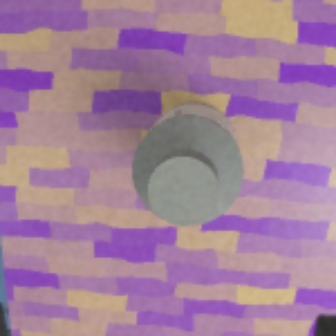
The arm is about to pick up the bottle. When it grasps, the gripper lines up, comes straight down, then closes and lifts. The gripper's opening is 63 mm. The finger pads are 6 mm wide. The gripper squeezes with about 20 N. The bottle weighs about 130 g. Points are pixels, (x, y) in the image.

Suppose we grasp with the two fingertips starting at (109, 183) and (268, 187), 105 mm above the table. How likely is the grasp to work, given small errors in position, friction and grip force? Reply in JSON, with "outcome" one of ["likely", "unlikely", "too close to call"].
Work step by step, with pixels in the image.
Way in: clear.
The fingers overlap it by 3 mm from their tips.
Width at the pads: 27 mm
Once gripped, the pads press on it head-on.
Weight: about 130 g
Center of mass: (190, 159), 2 mm horizontally from the middle of where it's gripped
The pads can hold that.
Answer: {"outcome": "likely"}
